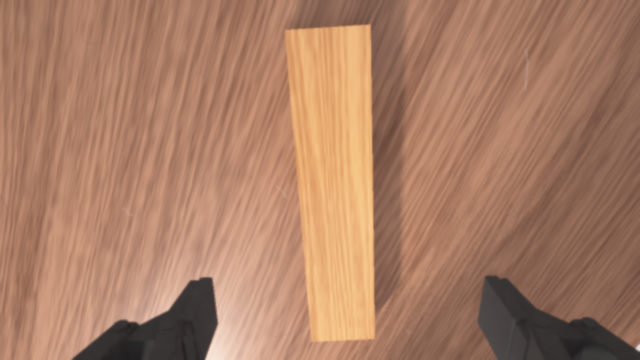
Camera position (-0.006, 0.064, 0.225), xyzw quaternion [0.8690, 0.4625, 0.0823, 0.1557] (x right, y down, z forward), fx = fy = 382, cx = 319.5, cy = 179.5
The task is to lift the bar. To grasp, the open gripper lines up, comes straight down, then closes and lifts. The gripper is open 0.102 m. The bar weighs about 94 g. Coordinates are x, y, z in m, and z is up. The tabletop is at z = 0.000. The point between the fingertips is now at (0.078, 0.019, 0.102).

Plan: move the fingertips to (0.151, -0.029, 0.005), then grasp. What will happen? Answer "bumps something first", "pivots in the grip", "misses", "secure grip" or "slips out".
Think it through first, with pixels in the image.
Open fingertips: (264, 314) and (409, 314)
Their height above the table: 0.005 m
Way in: clear.
The fingers overlap it by 0.014 m from their tips.
Width at the pads: 0.043 m
Once gripped, the pads press on it head-on.
Weight: about 94 g
Center of mass: (335, 201), 0.090 m horizontally from the middle of where it's gripped
The pads can hold that.
Answer: secure grip

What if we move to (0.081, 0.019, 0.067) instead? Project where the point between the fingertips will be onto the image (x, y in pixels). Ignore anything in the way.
(346, 257)

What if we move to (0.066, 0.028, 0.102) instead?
(350, 268)

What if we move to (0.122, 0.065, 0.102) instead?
(504, 323)

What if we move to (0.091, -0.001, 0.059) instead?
(322, 281)

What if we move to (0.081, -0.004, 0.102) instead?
(302, 331)

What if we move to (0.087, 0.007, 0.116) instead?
(334, 358)

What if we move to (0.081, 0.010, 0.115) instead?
(330, 341)

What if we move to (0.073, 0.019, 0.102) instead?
(341, 291)
